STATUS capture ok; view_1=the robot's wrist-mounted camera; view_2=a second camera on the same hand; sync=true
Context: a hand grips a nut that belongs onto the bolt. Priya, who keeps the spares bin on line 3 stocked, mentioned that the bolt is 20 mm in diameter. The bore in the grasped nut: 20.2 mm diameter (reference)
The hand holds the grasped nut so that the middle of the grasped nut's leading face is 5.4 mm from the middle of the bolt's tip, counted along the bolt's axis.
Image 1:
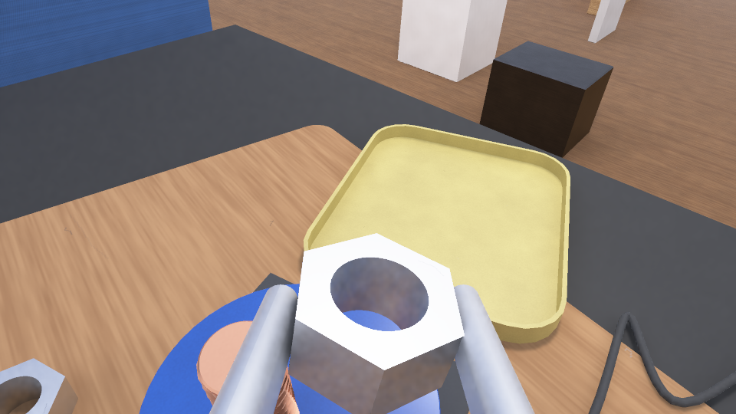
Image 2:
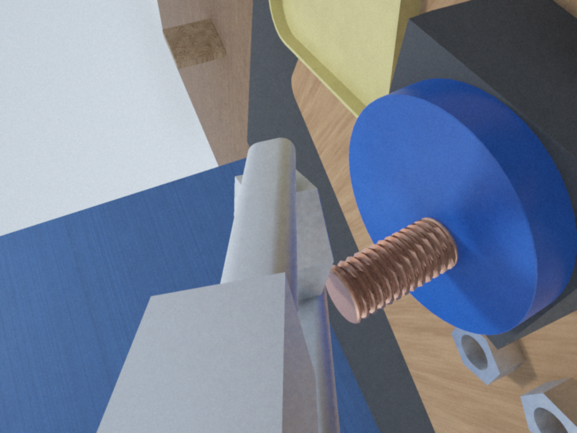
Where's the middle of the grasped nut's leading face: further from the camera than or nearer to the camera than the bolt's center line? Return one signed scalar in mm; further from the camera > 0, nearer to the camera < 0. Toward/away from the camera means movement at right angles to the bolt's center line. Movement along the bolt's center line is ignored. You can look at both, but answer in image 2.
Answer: -18.7

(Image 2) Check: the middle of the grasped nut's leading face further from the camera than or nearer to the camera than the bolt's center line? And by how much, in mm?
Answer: 18.7 mm nearer

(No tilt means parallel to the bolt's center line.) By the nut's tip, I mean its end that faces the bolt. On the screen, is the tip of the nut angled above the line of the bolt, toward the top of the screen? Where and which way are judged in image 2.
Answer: No

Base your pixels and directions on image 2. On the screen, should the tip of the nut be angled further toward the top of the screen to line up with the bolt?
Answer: Yes
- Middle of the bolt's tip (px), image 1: (239, 355)
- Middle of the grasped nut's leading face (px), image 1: (365, 345)
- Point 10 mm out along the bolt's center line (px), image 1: (231, 331)
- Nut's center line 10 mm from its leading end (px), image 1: (373, 314)
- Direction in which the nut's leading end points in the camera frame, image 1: [-0.18, 0.80, 0.58]
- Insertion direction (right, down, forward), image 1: [0.00, 0.72, 0.70]
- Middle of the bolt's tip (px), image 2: (339, 296)
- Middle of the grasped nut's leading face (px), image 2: (307, 229)
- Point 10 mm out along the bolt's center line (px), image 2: (313, 311)
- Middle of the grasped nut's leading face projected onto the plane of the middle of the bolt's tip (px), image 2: (323, 221)
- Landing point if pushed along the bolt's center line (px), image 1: (365, 357)
